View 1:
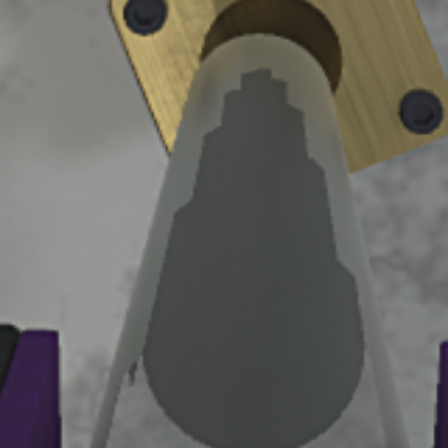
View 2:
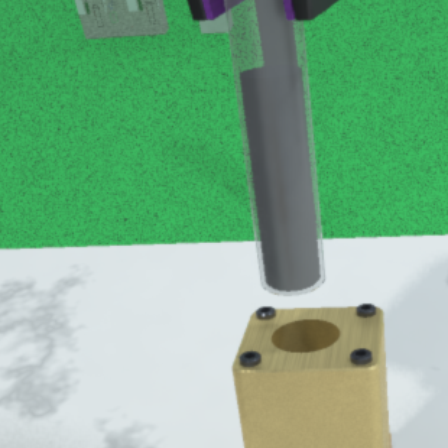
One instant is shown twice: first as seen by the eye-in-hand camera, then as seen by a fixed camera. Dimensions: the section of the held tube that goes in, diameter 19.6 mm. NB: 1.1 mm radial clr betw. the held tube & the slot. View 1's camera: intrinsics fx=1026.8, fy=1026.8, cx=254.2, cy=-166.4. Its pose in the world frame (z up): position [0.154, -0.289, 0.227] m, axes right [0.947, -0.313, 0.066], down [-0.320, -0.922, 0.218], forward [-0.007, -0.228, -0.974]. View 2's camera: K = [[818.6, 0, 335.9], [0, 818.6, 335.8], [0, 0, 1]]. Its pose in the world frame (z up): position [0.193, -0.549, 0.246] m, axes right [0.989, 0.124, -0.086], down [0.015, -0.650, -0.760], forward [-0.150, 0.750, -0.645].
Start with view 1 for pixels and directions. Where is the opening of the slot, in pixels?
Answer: (271, 61)
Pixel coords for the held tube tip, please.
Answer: (259, 104)
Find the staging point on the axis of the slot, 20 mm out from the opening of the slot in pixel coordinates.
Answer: (272, 100)
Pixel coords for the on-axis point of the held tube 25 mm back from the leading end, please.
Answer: (257, 170)
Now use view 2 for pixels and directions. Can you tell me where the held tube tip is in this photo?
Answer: (293, 283)
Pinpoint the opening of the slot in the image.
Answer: (305, 335)
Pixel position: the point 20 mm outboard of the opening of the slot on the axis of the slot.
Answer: (299, 277)
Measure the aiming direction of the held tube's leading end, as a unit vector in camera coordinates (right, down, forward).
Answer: [0.07, 0.88, 0.47]
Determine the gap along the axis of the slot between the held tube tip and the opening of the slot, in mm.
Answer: 18
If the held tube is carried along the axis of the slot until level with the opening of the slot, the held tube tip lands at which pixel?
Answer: (299, 336)
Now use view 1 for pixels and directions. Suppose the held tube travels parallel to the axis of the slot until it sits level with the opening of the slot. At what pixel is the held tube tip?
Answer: (260, 69)
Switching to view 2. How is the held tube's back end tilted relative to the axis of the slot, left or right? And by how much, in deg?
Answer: 0.1° left
